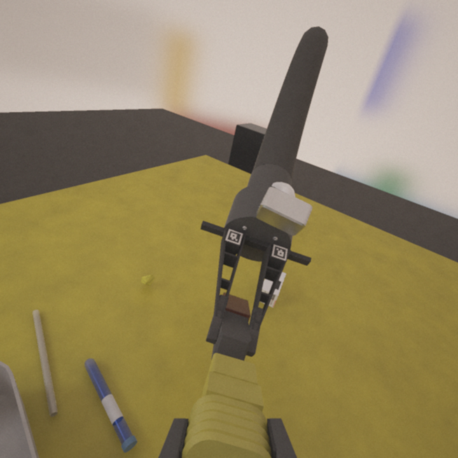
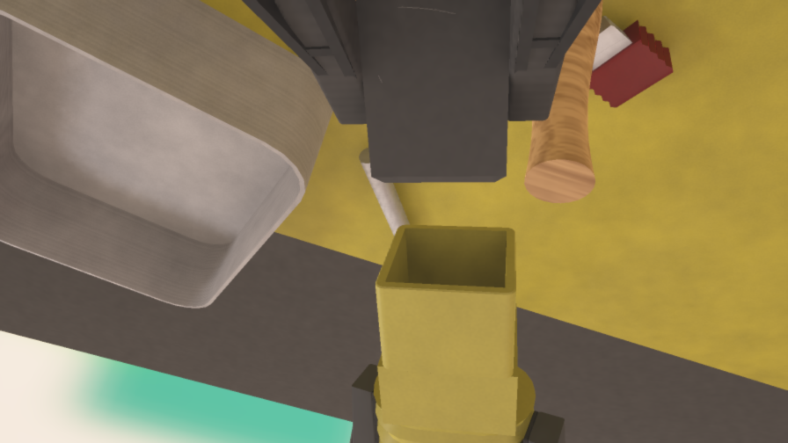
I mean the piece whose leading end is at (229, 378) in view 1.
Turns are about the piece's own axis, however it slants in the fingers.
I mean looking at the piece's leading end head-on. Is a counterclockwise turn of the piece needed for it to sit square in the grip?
no

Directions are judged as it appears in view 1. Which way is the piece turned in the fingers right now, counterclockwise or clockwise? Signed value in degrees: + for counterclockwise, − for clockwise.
-16
